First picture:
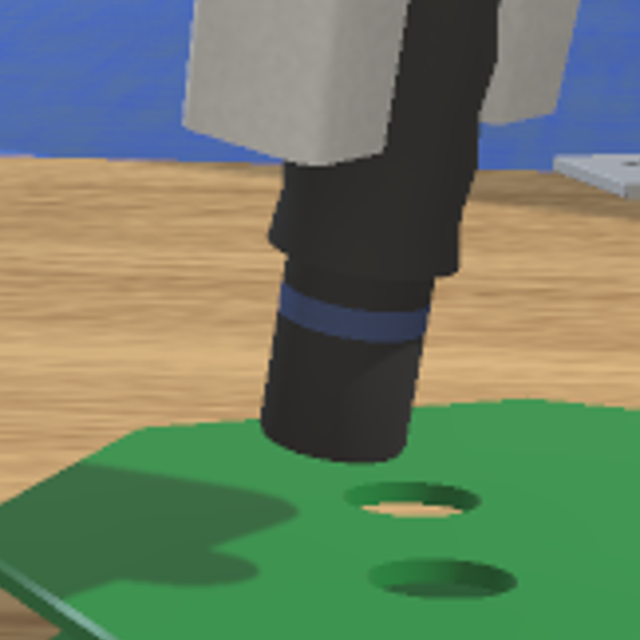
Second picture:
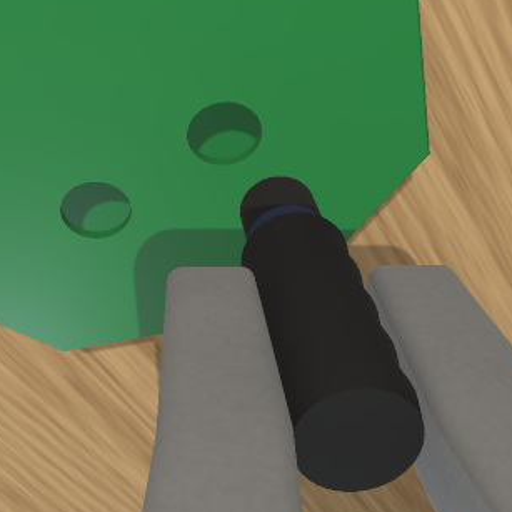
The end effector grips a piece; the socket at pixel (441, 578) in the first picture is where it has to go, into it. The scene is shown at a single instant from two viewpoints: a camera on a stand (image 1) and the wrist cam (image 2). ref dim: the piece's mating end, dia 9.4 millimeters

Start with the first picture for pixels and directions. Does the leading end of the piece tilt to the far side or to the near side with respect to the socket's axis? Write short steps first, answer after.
If it were straight, the piece would be seen about 77° from end-on
It's seen about 72° from end-on
Its tail end leans 77 - 72 = 5° to the near side, so its leading end points to the far side
So: Far side
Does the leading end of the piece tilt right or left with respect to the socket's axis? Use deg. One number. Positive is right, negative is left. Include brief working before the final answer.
Leading end at (331, 438)
10 mm back along its center line: (357, 288)
If it were straight, that would be at (336, 283)
The difference has a component of 20.5 px right
At about 16.02 px/mm, that's 20.5 / 16.02 = 1.3 mm
Its tail end leans asin(1.3 / 10) = 7° that way, so its leading end points left
So: -7
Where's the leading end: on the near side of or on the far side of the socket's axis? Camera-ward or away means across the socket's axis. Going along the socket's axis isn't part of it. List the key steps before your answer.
The first picture: leading end at (331, 438), socket at (441, 578)
The second picture: leading end at (276, 208), socket at (224, 134)
Let g be the gap along the axis, d the offset away from the first picture's camera, and s the offset to the right in the first picture
s ≈ -7.3 mm
In the first picture it looks 8.5 mm out along the axis: 0.96 g + 0.26 d = 8.5
In the second picture it looks 4.9 mm across the axis (right is positive): -0.94 d - 0.34 s = 4.9
Solving: g = 9.6 mm, d = -2.6 mm
So: Near side
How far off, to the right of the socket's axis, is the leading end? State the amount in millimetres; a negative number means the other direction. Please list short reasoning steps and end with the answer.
Leading end at (331, 438), socket at (441, 578)
Gap along the axis ≈ 9.6 mm
Pushed straight in, it lands at (326, 584)
Its miss has a component of 114.4 px left
Scale that way ≈ 15.6 px/mm
Offset = 114.4 / 15.6 = 7.3 mm
So: -7.3
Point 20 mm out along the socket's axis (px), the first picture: (454, 273)
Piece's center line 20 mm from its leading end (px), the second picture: (307, 296)
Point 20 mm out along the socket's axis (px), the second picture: (240, 228)
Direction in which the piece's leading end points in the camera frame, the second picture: [-0.03, -0.42, 0.91]
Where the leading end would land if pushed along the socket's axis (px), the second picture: (267, 165)
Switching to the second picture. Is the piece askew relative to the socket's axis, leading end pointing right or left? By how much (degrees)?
3° left
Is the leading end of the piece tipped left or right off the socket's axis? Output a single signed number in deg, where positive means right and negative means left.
-3
